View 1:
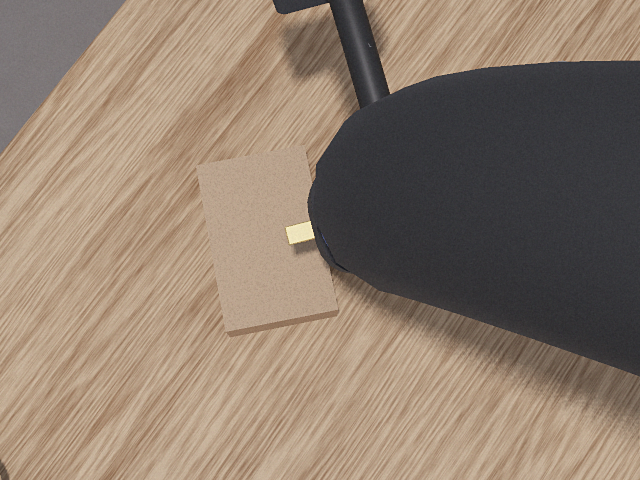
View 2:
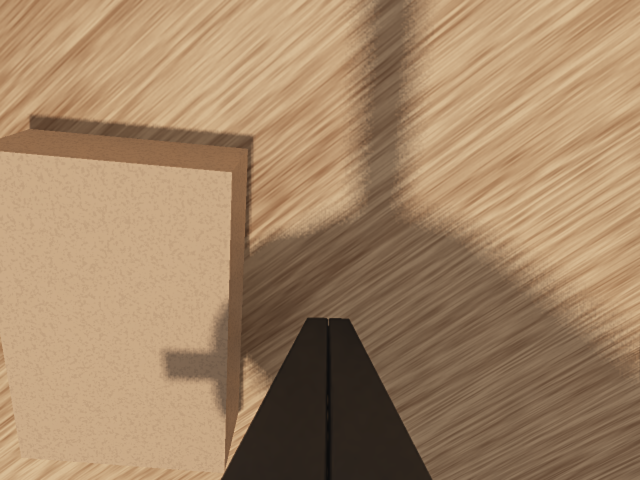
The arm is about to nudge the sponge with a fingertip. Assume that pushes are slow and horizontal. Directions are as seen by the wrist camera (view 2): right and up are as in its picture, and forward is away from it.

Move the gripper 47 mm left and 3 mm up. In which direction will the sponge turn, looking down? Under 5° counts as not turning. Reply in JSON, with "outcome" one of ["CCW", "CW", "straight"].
{"outcome": "straight"}

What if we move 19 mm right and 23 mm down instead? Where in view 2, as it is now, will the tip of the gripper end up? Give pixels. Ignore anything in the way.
(393, 404)
